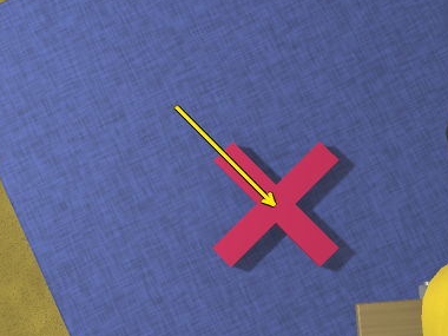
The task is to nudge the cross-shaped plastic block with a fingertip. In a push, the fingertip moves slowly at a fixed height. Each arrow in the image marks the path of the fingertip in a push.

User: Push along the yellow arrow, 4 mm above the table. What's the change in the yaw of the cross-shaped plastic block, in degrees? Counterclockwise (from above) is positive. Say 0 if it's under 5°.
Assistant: 0
